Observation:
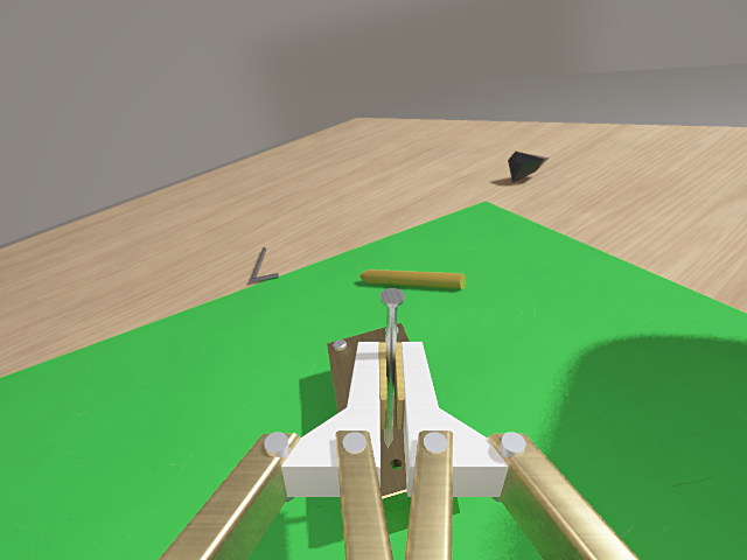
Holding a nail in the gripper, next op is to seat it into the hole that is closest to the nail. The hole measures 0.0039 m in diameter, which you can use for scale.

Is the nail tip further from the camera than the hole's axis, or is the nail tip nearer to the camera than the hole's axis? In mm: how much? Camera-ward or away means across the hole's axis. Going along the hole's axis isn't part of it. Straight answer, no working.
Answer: 3 mm nearer
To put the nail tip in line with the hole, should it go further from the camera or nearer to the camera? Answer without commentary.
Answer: further
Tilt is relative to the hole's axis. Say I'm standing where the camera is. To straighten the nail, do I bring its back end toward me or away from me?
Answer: Away
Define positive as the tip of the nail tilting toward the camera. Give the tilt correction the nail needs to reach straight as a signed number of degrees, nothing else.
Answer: 11
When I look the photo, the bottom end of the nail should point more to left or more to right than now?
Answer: right
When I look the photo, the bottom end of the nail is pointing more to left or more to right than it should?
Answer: left
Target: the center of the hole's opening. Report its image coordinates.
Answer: [395, 464]
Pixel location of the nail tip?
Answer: [387, 447]
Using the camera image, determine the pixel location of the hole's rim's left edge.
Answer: [389, 466]
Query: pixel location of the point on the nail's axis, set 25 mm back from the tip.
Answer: [389, 390]
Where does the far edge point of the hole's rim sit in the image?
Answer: [394, 459]
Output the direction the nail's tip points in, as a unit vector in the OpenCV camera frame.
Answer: [0.00, 0.80, 0.61]
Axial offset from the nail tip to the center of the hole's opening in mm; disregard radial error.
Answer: 11 mm
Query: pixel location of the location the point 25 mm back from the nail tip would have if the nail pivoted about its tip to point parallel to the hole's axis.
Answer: [368, 381]
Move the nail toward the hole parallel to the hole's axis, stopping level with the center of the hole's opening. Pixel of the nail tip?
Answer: [395, 473]
